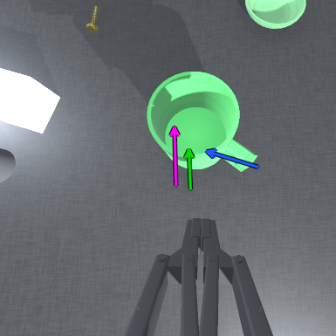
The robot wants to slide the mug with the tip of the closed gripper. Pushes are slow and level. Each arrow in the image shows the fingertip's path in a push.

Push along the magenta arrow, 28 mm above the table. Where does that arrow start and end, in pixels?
From (176, 185) to (174, 127)

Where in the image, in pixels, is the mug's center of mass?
(199, 131)

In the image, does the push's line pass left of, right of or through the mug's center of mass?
Left of it

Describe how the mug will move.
It slides, and turns clockwise by about 35° (seen from above).
